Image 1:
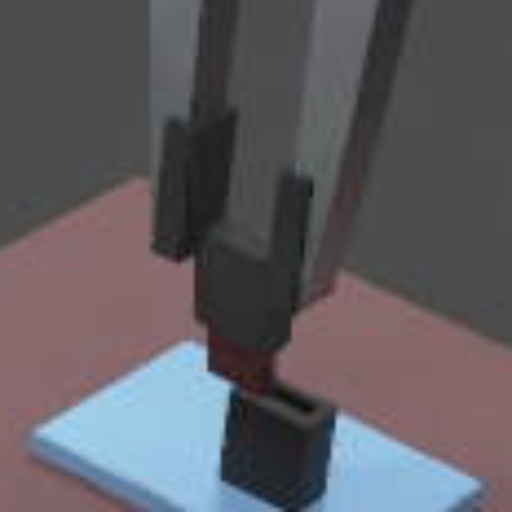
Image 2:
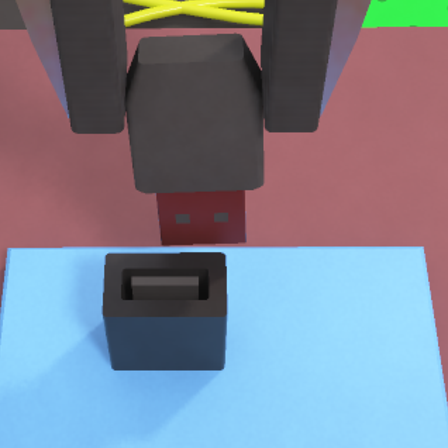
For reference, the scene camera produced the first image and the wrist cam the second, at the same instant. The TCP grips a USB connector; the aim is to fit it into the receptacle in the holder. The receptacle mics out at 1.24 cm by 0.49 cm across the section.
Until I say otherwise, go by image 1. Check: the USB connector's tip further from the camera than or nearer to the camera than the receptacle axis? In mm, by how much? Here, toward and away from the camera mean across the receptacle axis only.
nearer, 2.0 mm
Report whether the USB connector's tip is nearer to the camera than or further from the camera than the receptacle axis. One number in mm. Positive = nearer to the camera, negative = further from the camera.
2.0
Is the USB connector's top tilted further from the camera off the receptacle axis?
no
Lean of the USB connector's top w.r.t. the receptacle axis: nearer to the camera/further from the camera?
nearer
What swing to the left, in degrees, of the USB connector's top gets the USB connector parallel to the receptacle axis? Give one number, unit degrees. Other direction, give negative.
-4.4
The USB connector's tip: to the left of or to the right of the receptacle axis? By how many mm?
left, 7.8 mm
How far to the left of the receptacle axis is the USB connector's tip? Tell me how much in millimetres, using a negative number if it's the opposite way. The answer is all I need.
7.8
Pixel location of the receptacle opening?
x=283, y=398
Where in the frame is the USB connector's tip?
x=241, y=379
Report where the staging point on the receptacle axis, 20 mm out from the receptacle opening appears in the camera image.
x=296, y=303
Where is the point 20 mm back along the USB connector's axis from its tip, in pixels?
x=243, y=296
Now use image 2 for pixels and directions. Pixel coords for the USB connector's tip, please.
x=203, y=233
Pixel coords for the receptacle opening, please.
x=165, y=284
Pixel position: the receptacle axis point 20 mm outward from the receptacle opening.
x=161, y=213
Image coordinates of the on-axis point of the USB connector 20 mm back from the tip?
x=196, y=130
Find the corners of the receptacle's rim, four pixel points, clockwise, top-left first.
x=122, y=268, x=208, y=268, x=209, y=300, x=120, y=300
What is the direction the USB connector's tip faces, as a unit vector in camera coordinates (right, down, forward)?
[0.06, 0.77, 0.64]
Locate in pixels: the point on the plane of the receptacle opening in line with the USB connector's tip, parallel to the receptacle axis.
x=203, y=247
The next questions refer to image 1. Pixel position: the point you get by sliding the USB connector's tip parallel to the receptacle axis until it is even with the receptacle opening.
x=239, y=398
